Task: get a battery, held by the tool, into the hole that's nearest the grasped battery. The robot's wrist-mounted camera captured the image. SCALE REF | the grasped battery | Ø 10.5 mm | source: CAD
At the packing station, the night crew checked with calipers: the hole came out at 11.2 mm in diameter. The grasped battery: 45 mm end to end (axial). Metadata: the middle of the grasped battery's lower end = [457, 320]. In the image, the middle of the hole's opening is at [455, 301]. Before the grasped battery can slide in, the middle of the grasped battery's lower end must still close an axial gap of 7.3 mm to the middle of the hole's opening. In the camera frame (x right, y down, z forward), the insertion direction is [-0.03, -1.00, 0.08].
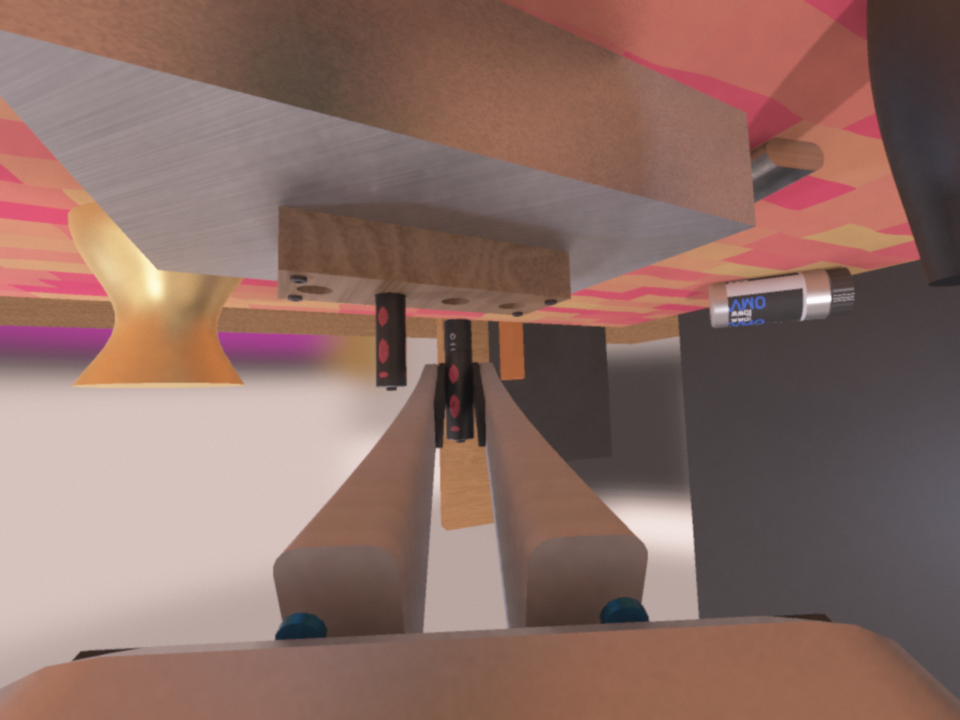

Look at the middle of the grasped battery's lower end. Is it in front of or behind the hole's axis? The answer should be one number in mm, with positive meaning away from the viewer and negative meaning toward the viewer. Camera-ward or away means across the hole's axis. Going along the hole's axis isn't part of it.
0.3

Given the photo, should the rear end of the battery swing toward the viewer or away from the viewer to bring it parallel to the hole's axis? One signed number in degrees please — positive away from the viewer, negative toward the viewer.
0
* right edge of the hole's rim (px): [470, 301]
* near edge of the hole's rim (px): [455, 298]
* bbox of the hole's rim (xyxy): [440, 298, 470, 304]
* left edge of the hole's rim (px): [440, 301]
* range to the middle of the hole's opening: 15.6 cm
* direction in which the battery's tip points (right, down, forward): [-0.03, -1.00, 0.08]
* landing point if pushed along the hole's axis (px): [457, 301]
